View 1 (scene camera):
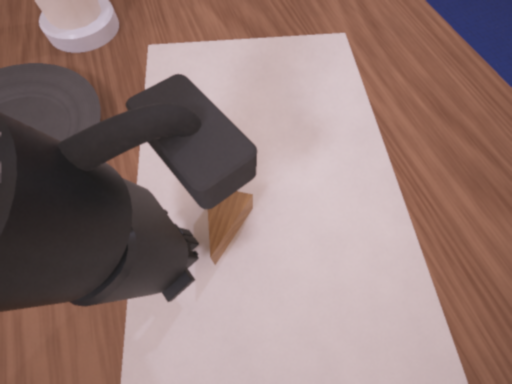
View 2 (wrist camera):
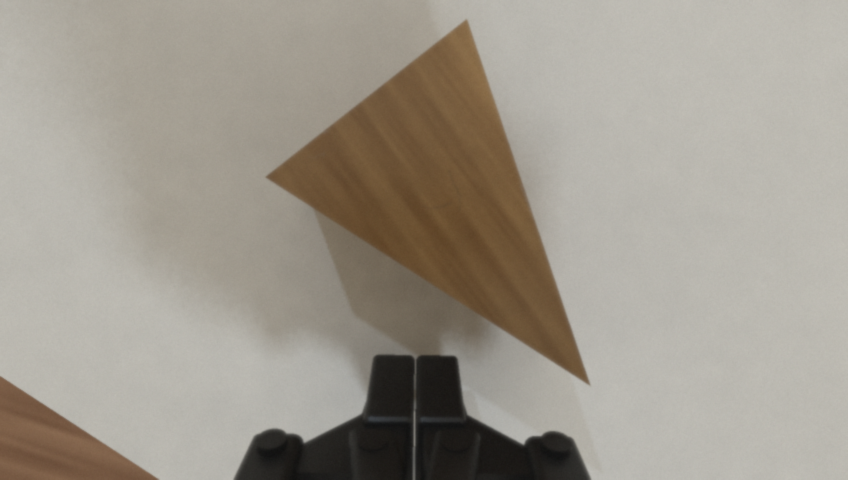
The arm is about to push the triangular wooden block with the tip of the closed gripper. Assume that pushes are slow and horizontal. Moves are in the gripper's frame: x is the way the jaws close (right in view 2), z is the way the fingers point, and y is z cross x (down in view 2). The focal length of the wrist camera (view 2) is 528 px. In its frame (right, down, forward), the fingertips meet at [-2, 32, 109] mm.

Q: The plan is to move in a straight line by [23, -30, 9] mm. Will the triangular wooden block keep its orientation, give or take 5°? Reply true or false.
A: false

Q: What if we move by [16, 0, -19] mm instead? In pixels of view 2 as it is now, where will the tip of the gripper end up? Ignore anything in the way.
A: [506, 462]
